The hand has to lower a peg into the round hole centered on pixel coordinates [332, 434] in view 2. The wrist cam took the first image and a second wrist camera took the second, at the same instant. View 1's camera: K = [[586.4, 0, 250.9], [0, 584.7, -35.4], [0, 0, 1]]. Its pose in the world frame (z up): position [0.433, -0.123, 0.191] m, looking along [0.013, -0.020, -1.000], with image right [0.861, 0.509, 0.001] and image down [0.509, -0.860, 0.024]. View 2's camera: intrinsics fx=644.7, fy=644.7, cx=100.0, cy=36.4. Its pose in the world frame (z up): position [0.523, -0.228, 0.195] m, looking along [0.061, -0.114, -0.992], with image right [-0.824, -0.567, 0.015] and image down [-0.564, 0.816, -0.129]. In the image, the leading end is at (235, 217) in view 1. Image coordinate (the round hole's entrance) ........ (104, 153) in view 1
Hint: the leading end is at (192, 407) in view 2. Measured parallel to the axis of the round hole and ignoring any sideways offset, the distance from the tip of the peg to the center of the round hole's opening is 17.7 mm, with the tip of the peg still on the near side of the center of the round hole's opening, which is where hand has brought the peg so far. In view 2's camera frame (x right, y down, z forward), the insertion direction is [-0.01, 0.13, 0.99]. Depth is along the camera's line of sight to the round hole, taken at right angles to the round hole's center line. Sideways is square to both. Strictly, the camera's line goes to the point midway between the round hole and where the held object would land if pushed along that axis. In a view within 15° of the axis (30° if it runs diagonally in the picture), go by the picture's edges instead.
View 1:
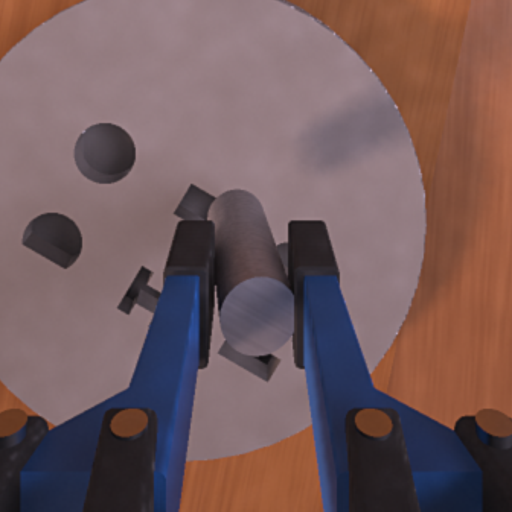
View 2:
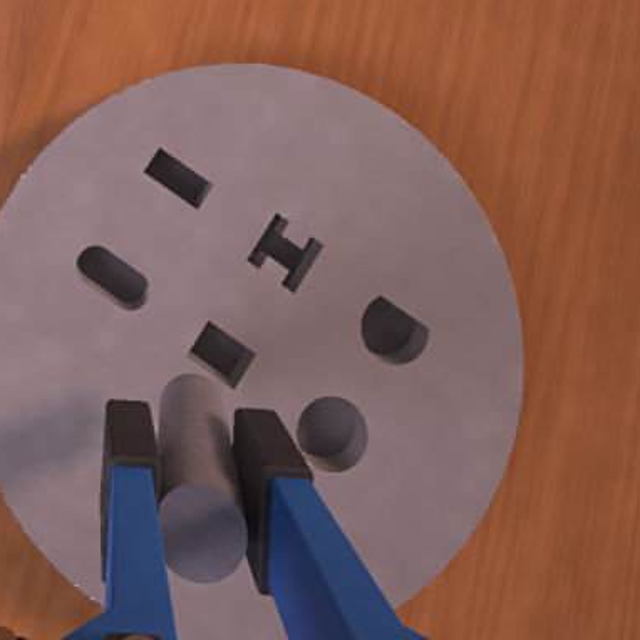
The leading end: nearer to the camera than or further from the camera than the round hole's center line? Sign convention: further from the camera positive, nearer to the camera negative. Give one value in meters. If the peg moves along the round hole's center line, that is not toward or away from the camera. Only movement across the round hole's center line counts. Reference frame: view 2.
-0.0316
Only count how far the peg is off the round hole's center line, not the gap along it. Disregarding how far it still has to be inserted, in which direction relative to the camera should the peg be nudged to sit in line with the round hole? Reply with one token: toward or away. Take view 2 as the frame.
away
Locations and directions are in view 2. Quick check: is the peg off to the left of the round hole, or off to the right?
It's off to the left.
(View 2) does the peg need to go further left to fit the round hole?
no
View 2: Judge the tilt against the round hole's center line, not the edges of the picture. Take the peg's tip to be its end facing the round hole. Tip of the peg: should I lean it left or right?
Left.
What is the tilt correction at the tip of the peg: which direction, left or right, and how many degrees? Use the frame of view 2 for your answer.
Left, 6.8°
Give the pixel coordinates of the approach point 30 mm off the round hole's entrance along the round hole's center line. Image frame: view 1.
(74, 195)
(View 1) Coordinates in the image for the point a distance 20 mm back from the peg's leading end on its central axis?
(244, 253)
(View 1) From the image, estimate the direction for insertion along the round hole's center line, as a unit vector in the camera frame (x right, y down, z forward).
[0.00, -0.02, 1.00]
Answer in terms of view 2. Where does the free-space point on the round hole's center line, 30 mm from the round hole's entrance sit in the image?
(385, 502)
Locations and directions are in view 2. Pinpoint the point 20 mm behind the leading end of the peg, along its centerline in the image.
(195, 453)
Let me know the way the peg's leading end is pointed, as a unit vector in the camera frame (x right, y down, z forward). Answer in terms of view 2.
[0.11, 0.11, 0.99]
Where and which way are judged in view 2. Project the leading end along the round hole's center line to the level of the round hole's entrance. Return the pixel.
(181, 377)
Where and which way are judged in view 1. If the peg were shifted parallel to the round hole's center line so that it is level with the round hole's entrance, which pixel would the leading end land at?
(237, 190)
